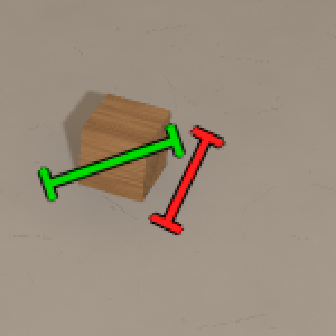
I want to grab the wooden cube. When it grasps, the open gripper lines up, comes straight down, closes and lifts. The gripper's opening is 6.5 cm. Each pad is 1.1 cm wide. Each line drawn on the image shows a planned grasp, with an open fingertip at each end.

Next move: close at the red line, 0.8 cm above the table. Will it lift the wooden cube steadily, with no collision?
No.
